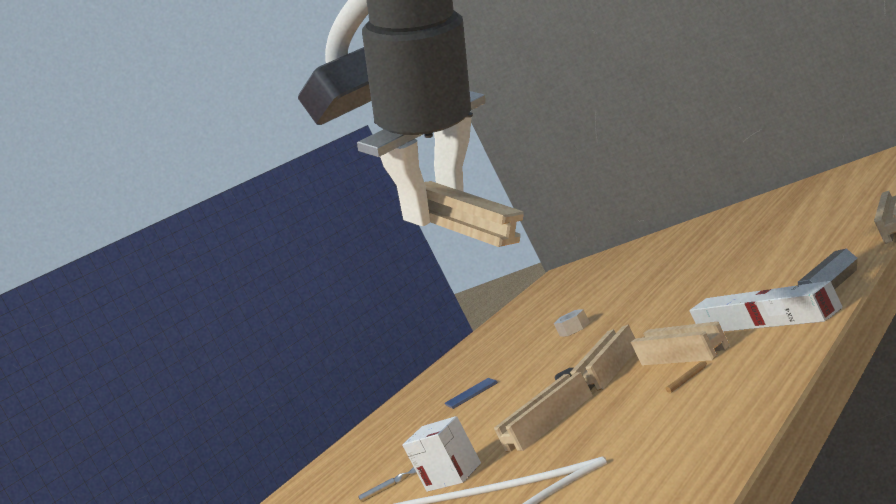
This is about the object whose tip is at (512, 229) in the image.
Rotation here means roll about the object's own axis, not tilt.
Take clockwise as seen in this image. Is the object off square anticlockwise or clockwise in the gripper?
clockwise

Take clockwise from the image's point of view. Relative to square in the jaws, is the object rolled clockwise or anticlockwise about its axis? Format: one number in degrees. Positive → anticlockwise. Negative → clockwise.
-17

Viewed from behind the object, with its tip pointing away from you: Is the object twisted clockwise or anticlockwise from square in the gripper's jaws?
anticlockwise

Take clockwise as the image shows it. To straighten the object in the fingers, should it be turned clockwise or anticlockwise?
anticlockwise
